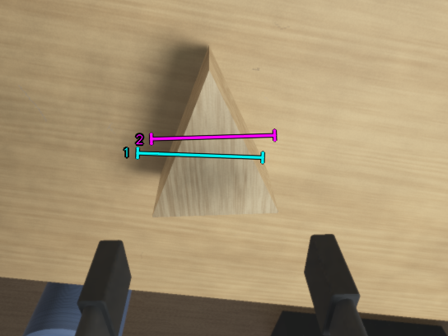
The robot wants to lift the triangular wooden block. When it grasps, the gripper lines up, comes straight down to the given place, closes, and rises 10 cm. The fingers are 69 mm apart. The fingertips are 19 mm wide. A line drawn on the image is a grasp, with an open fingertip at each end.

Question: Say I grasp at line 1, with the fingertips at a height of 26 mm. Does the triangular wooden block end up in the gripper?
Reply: No
